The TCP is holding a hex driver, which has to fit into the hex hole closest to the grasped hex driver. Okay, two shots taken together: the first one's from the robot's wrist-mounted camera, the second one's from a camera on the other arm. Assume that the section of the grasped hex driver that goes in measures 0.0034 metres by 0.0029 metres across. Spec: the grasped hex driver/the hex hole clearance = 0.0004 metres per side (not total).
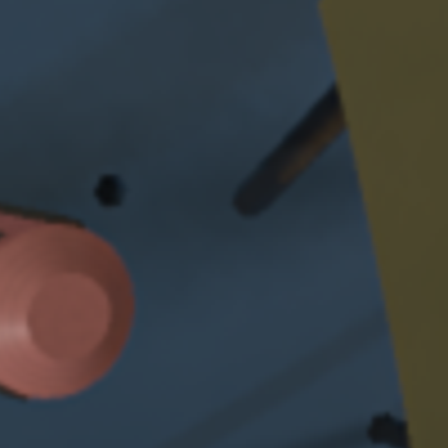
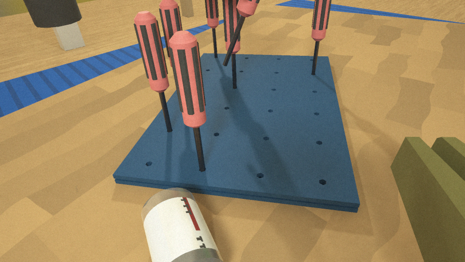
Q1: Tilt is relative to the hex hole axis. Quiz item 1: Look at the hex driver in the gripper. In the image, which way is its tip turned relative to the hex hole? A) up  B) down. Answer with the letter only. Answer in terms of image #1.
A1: B
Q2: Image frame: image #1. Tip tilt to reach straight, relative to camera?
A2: 9.0° toward the camera.
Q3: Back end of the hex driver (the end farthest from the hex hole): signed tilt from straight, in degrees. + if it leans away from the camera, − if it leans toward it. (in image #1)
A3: -9.0°
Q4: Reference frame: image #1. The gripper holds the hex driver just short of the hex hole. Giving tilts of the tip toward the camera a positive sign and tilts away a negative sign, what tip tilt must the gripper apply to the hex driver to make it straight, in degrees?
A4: +9.0°
